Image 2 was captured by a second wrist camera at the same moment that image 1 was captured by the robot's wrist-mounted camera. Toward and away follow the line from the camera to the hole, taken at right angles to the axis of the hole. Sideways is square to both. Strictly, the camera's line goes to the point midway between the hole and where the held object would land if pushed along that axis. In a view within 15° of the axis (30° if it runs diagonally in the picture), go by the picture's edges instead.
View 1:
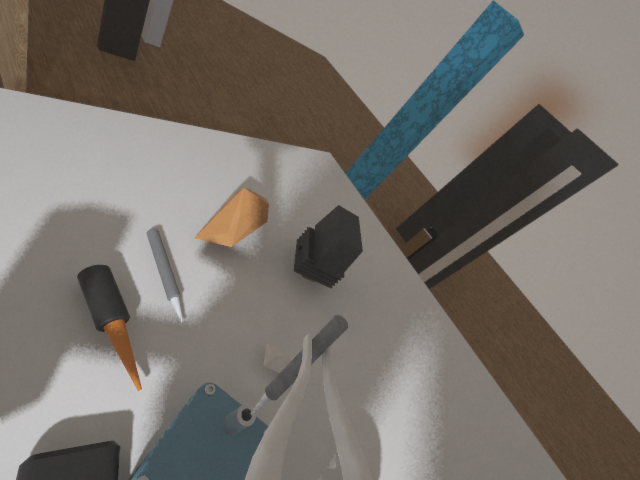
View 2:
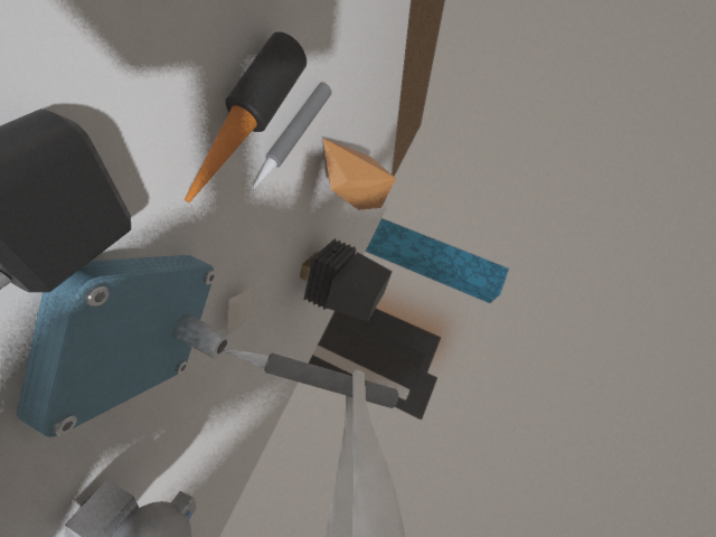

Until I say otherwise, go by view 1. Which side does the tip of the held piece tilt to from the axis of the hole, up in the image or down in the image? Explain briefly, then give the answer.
Tip at (251, 413)
50 mm back along its center line: (305, 358)
If it were straight, that would be at (298, 384)
The difference has a component of 30.1 px up in the image
At about 2.0 px/mm, that's 30.1 / 2.0 = 15.0 mm
Its tail end leans asin(15.0 / 50) = 17° that way, so its tip points down in the image
Final answer: Down

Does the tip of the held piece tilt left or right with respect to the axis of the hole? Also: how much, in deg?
6° left

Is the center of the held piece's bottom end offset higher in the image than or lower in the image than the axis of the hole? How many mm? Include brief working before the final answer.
Tip at (251, 413), hole at (246, 414)
Gap along the axis ≈ 0.3 mm
Pushed straight in, it lands at (251, 413)
Its miss has a component of 1.7 px up in the image
Scale that way ≈ 1.95 px/mm
Offset = 1.7 / 1.95 = 0.9 mm
Final answer: 0.9 mm higher
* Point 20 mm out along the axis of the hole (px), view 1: (263, 404)
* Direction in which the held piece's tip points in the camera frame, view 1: [-0.62, 0.73, 0.29]
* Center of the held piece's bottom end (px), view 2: (224, 349)
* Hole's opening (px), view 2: (222, 346)
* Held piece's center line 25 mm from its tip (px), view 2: (280, 366)
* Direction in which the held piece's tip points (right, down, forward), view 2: [-0.94, -0.31, -0.13]
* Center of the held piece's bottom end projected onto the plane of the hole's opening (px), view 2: (223, 349)
